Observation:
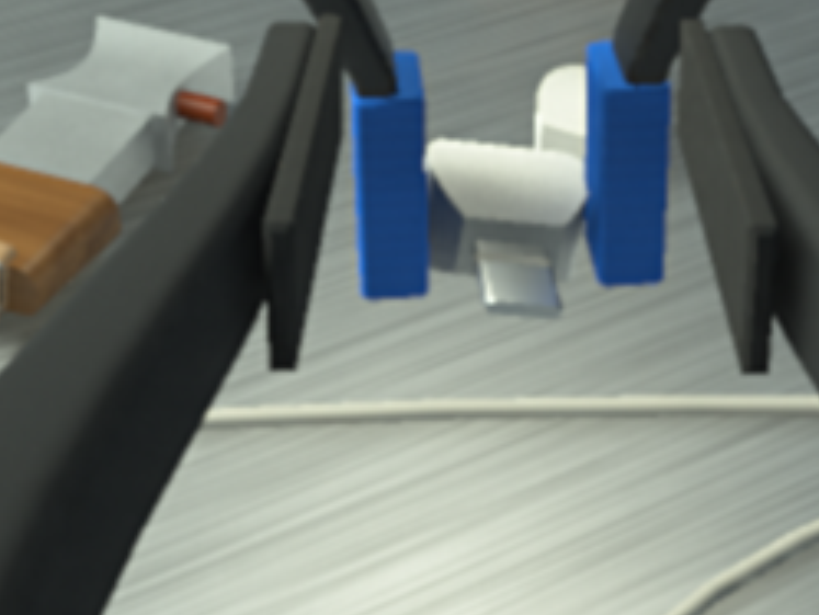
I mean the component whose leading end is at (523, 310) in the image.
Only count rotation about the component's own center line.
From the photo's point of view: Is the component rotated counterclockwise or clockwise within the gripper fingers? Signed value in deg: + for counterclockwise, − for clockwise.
-10
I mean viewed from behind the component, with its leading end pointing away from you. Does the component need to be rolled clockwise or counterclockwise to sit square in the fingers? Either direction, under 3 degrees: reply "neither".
clockwise
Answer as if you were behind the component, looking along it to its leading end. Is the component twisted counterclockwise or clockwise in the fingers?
counterclockwise
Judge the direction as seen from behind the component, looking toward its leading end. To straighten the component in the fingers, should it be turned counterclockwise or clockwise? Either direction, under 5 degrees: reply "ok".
clockwise
